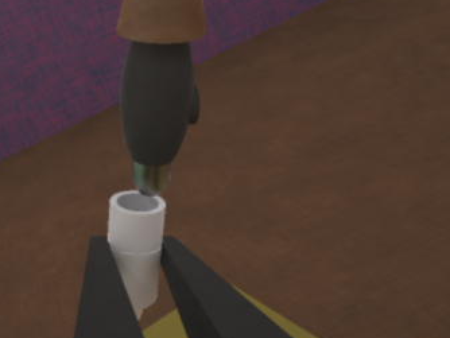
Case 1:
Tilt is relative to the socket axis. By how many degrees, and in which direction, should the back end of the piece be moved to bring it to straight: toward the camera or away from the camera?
6°, away from the camera
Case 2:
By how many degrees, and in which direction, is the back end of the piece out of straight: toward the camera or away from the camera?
6°, toward the camera
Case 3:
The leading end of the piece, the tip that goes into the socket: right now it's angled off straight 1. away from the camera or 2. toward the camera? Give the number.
1
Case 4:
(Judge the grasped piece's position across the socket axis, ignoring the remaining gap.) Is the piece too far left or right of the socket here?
right
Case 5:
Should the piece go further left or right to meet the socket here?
left
